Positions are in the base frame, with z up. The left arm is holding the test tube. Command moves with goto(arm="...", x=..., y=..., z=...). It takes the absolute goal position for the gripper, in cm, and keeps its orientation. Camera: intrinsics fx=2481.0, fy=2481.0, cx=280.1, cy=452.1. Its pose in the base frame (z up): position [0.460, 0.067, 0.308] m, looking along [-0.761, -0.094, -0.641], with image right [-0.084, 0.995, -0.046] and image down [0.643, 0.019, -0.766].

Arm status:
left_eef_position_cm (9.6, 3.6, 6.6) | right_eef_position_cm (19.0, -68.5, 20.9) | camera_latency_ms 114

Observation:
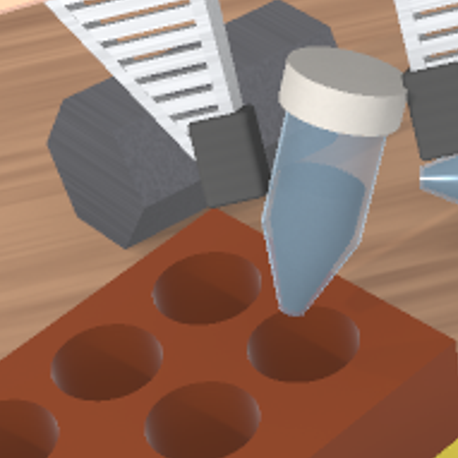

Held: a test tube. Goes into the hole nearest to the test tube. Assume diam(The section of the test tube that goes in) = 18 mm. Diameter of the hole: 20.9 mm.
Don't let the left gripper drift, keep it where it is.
goto(arm="left", x=9.6, y=3.6, z=6.6)
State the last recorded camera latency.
114 ms
